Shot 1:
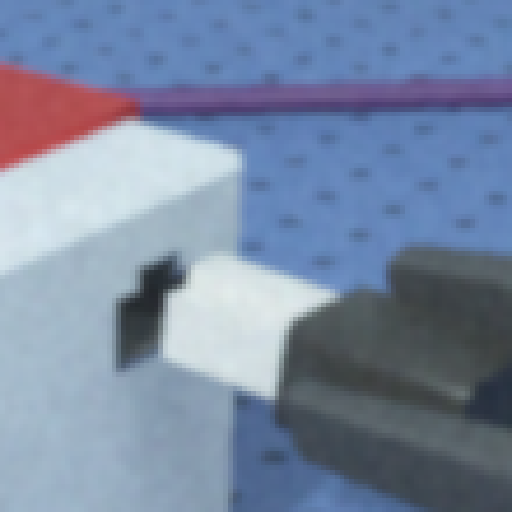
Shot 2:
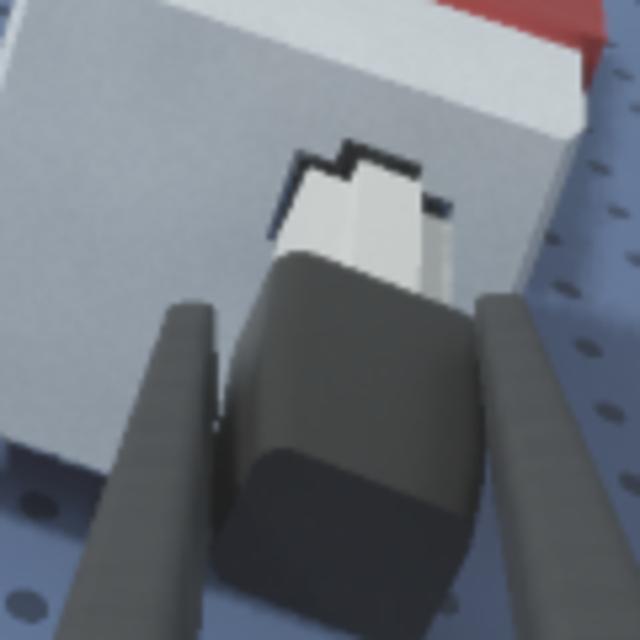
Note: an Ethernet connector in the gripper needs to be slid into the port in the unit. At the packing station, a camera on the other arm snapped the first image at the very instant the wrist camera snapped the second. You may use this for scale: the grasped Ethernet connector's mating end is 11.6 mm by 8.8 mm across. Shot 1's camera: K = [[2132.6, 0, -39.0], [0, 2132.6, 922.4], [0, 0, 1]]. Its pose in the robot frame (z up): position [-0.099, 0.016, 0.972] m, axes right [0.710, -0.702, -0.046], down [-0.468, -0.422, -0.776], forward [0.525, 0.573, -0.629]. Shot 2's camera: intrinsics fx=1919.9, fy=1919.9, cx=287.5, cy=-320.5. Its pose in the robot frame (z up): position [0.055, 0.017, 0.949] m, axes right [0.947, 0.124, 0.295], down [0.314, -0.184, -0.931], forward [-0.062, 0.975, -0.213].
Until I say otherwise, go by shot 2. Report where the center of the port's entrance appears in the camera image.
(359, 220)
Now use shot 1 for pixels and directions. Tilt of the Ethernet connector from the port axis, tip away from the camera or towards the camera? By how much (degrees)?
towards, 5 degrees
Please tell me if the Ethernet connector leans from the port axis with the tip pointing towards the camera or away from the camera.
towards
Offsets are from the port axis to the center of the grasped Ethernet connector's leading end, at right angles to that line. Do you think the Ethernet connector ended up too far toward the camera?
Yes
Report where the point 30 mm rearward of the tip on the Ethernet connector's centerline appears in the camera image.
(446, 401)
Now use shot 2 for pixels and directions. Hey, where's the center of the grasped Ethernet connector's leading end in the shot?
(363, 229)
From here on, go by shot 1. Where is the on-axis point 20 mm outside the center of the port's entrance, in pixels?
(307, 369)
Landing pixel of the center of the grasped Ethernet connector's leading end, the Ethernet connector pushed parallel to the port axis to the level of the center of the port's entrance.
(158, 297)
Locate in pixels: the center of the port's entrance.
(157, 317)
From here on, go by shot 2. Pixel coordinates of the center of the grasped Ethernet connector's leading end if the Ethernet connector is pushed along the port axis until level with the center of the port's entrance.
(369, 198)
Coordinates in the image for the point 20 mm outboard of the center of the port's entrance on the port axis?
(334, 352)
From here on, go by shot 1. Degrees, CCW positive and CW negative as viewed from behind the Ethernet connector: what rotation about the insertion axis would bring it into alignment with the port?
5°
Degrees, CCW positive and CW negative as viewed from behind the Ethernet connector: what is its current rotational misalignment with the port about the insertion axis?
-5°
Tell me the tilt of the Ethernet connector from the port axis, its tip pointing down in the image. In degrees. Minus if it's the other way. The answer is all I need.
-1
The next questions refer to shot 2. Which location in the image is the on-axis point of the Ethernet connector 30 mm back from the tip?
(344, 489)
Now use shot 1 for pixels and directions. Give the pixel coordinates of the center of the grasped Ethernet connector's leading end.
(197, 310)
